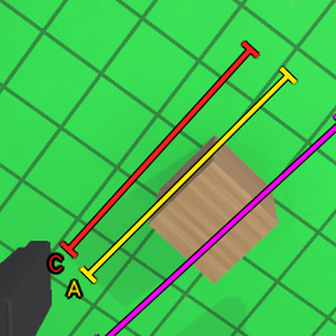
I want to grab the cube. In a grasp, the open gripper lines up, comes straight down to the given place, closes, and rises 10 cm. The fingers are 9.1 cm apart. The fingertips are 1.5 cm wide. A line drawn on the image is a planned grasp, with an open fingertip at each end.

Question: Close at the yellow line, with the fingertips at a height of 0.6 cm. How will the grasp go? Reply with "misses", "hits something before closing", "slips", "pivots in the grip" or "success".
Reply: success
